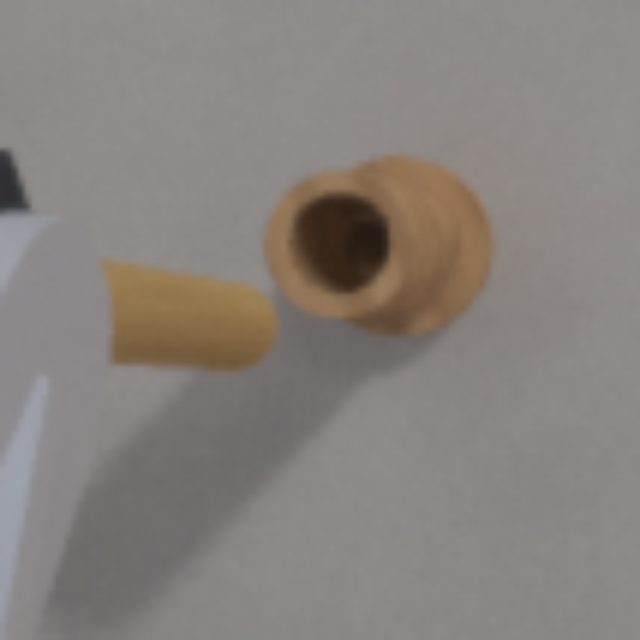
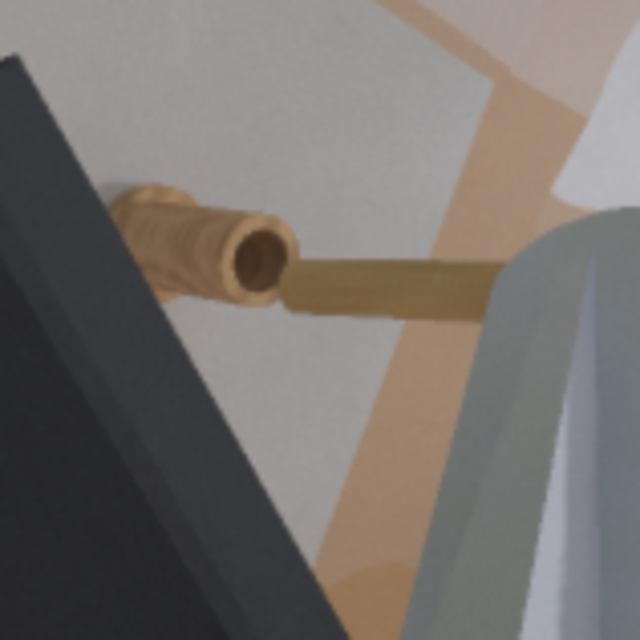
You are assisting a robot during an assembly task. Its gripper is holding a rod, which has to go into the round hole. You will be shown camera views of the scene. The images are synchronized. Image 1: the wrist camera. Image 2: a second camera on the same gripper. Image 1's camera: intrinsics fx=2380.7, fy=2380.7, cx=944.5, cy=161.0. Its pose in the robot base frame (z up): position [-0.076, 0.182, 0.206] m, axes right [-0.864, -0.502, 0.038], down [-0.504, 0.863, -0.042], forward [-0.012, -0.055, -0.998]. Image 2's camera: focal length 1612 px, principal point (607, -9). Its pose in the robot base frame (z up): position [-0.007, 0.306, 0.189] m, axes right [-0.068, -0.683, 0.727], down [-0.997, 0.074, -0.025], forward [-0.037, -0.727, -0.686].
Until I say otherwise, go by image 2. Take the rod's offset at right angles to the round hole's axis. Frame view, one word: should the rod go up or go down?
up
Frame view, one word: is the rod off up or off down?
down
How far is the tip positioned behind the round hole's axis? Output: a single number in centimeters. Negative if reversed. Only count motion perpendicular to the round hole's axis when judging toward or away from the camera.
-0.61
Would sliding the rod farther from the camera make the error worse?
No
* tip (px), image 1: (233, 326)
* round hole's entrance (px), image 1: (338, 243)
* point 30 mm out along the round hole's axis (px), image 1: (231, 240)
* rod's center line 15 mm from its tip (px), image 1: (155, 317)
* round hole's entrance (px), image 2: (261, 261)
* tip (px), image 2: (300, 286)
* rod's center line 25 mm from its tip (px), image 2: (460, 291)
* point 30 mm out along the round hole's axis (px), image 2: (430, 287)
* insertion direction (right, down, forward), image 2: [-0.73, 0.02, 0.69]
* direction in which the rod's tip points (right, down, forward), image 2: [-0.74, 0.10, 0.67]
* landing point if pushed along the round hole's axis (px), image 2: (213, 271)
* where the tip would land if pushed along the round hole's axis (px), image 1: (292, 320)
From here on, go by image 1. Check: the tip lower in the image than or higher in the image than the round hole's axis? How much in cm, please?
lower, 0.56 cm
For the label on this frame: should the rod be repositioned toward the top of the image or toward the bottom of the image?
Top
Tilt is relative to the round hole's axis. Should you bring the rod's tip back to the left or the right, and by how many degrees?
The left, 3.0°
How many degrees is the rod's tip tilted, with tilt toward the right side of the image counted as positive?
3.0°
